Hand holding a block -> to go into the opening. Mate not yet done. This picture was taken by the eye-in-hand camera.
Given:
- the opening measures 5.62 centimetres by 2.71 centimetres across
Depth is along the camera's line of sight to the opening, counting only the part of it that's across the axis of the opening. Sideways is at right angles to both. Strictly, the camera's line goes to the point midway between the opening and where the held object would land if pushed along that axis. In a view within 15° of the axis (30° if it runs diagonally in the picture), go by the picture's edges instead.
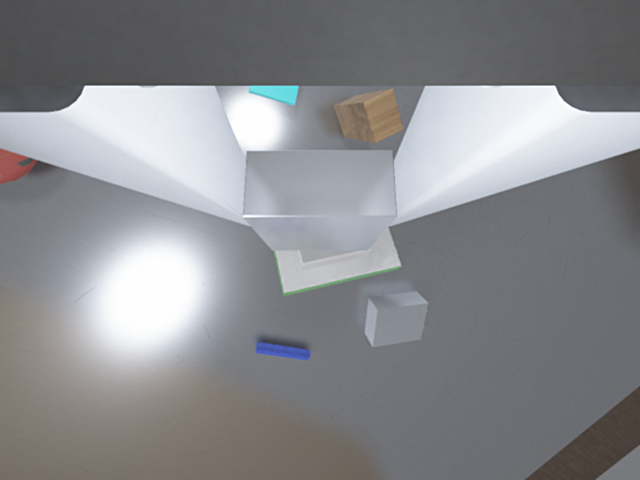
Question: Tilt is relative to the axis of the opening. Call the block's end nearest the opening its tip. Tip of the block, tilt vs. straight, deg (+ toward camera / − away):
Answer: -7°
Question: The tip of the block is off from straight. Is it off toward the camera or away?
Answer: away
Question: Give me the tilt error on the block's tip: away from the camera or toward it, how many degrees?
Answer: Away from the camera, 7°
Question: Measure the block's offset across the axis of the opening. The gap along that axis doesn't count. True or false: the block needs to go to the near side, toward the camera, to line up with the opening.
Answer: False
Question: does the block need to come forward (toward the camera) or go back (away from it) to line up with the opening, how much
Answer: back, 18.5 mm
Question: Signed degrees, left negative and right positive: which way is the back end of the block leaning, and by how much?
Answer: -4°
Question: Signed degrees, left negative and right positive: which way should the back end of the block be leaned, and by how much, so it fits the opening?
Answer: +4°
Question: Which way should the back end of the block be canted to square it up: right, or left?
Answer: It should be canted right.
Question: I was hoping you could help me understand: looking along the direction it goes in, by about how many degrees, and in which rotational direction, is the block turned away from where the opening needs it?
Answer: 14° clockwise
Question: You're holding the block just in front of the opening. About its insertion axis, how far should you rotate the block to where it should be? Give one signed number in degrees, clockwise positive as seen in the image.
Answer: -14°
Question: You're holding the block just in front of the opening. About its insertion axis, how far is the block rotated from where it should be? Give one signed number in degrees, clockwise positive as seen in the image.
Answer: +14°
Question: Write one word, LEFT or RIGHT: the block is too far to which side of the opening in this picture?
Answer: LEFT
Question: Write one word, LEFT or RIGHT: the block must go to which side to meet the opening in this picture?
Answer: RIGHT
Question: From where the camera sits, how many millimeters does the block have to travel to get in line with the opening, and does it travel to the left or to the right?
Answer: 11.2 mm, to the right
